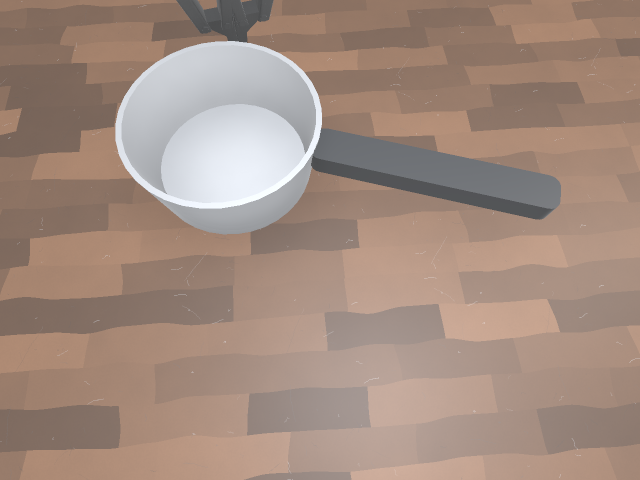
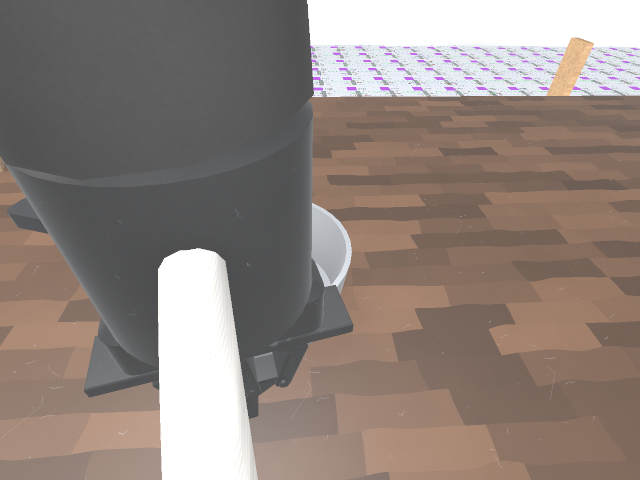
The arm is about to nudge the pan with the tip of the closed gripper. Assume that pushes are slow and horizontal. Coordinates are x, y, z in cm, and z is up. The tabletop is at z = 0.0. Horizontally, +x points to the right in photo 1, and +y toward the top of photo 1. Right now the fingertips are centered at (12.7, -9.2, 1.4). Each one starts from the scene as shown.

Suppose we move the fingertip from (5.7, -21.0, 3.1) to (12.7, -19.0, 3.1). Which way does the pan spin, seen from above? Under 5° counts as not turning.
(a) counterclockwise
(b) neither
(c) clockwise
b

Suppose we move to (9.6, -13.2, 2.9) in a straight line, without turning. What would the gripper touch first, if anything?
The pan

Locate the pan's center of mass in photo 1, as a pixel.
(246, 151)

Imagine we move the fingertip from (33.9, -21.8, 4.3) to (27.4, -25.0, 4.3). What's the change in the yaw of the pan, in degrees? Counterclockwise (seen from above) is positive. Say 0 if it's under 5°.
-16

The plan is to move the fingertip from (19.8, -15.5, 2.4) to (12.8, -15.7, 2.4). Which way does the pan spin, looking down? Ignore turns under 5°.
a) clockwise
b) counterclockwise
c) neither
b

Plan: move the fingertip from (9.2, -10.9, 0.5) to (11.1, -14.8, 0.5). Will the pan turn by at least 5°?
No

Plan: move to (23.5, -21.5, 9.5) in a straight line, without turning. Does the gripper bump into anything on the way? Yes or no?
Yes

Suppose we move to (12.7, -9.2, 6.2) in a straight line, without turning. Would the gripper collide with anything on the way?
No.
